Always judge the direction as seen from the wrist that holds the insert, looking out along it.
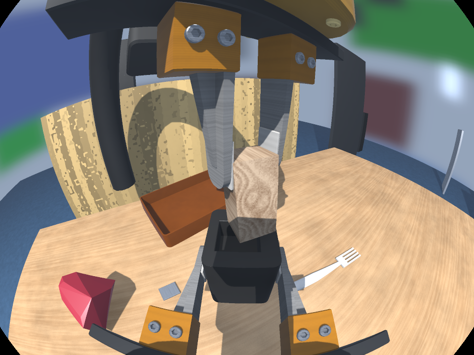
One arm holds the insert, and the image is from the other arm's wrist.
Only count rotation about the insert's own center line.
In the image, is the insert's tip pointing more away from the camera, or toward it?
Away

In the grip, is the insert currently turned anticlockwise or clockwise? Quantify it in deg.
Clockwise, 17 degrees

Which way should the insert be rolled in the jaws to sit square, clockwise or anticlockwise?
Anticlockwise
